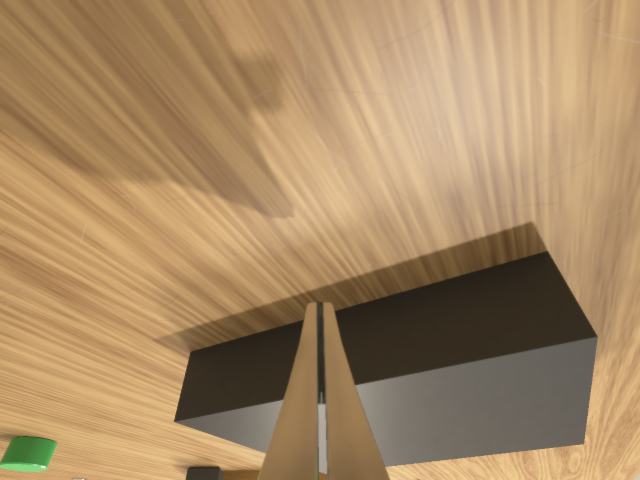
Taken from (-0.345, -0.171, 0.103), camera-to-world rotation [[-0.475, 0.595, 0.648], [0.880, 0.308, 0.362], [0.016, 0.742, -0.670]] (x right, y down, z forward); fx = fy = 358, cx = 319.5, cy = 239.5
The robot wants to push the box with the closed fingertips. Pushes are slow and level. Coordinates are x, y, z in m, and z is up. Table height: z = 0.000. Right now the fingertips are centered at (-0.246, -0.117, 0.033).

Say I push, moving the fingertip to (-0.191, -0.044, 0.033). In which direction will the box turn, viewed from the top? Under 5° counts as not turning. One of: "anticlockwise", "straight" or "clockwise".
straight

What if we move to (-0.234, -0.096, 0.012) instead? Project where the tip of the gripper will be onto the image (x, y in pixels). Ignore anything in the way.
(346, 287)
